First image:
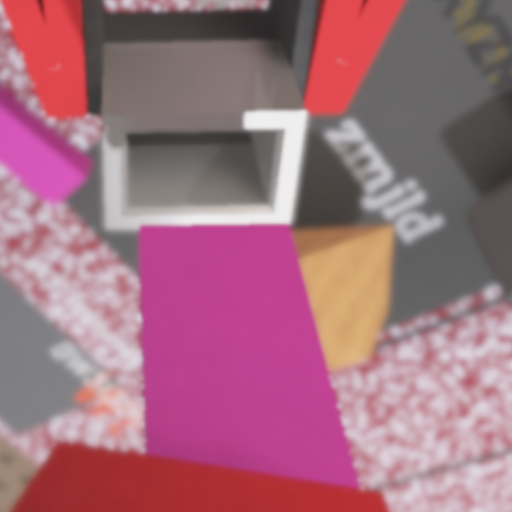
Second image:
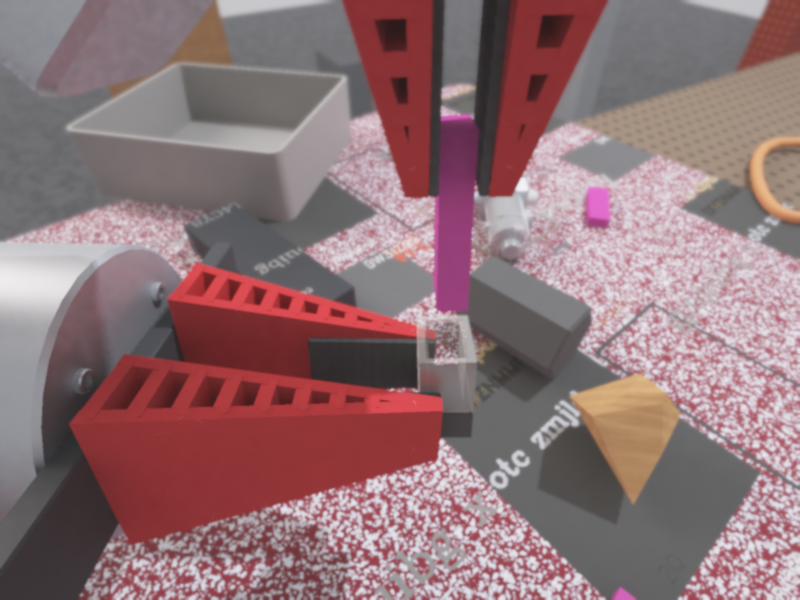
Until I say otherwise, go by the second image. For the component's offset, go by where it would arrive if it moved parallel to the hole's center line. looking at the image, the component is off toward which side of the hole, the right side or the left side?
the right side
